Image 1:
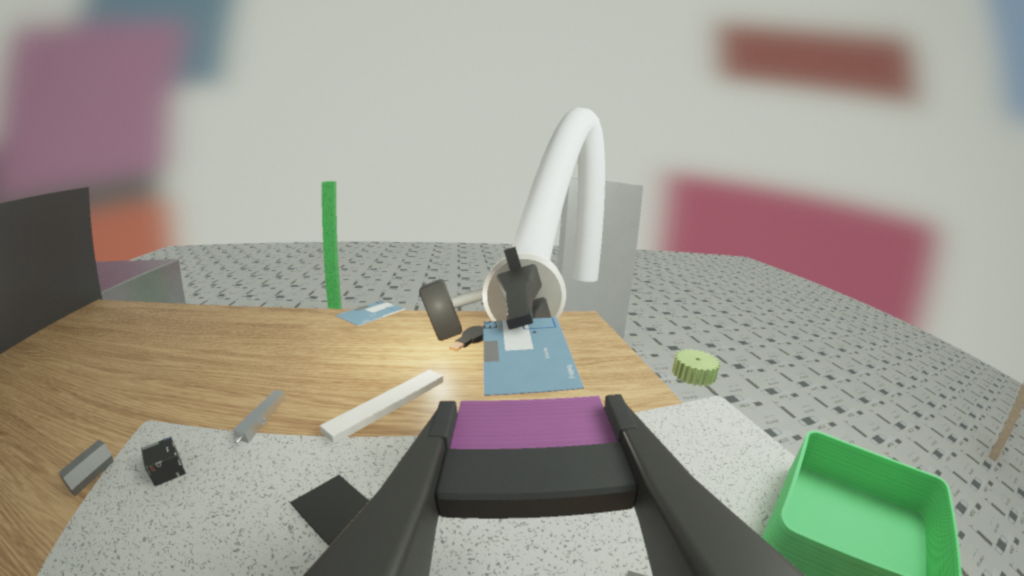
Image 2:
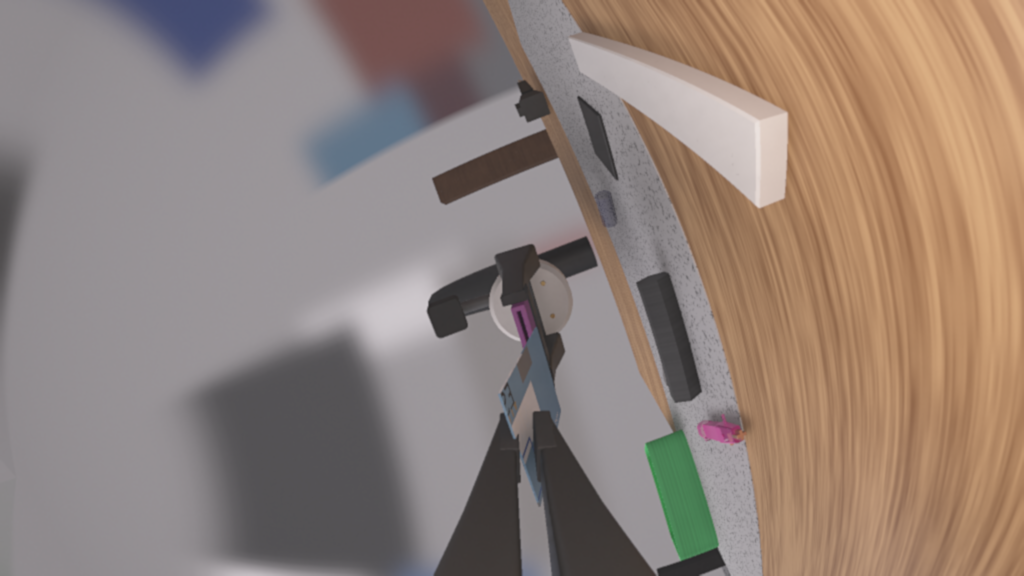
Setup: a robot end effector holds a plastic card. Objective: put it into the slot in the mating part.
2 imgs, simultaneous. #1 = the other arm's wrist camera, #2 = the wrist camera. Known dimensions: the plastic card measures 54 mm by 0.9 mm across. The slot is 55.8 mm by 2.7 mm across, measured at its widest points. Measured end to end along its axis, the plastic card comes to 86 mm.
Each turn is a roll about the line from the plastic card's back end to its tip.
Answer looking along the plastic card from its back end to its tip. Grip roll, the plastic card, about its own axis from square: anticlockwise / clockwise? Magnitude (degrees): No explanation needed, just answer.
15 degrees anticlockwise
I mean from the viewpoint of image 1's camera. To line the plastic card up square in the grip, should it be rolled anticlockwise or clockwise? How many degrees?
15 degrees anticlockwise
